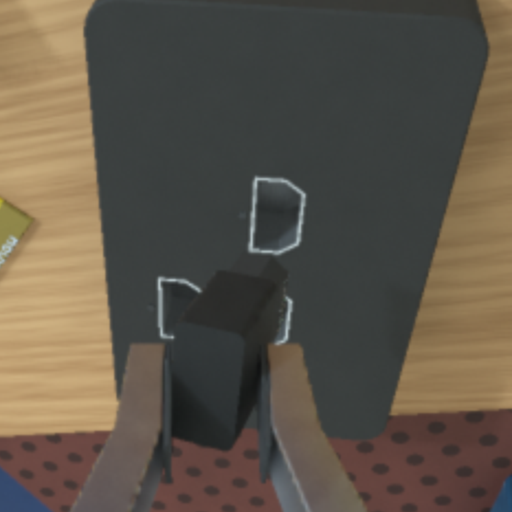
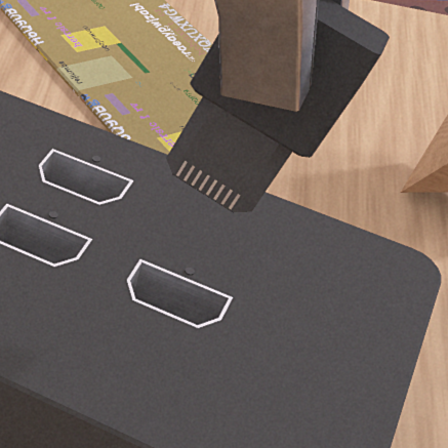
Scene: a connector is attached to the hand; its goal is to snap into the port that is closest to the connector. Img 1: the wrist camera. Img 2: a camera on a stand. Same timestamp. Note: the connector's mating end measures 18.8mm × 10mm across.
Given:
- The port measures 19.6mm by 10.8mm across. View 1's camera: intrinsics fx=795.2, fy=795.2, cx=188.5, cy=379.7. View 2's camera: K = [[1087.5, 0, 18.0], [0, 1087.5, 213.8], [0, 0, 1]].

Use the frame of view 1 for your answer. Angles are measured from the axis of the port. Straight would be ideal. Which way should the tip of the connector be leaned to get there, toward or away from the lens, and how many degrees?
Toward the lens, 13.1°

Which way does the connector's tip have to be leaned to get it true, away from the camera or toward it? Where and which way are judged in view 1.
Toward

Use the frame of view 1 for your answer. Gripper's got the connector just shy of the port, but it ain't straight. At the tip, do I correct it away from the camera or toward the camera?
Toward

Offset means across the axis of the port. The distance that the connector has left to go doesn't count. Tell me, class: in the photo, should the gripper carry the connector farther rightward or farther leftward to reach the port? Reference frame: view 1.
It should carry it farther rightward.

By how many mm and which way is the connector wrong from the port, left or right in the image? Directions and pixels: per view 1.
1 mm left

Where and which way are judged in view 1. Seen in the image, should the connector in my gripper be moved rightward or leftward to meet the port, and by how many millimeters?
Rightward, 1 mm

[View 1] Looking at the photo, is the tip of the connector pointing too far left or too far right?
It's pointing too far right.

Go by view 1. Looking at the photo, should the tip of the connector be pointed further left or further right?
It should be pointed further left.
